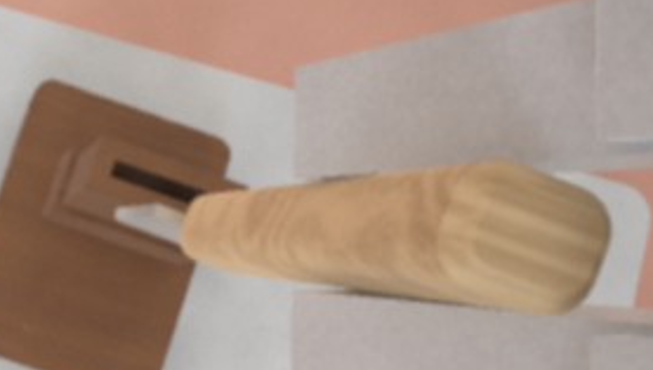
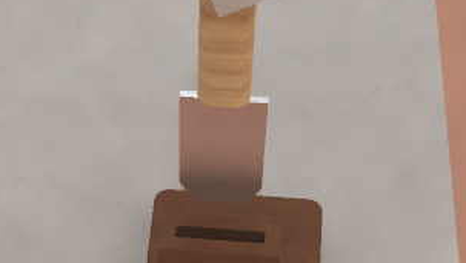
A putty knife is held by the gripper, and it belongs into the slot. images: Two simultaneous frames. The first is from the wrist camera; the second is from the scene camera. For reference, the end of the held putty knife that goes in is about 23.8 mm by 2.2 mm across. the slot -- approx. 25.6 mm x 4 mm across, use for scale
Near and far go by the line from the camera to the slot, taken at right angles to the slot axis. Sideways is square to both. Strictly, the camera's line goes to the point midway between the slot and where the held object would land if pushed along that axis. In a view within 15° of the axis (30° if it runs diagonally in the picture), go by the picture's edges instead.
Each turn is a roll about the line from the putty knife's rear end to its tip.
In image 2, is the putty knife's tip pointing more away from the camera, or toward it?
Away
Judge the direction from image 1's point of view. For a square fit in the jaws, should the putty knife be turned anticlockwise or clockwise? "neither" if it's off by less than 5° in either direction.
Anticlockwise
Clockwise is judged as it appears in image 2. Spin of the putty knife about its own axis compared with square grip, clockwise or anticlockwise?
Clockwise
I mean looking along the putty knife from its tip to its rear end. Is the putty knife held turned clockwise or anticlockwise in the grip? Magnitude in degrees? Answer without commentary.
Anticlockwise, 20°
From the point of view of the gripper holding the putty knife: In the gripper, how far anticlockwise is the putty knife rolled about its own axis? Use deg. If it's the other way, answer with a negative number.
-20
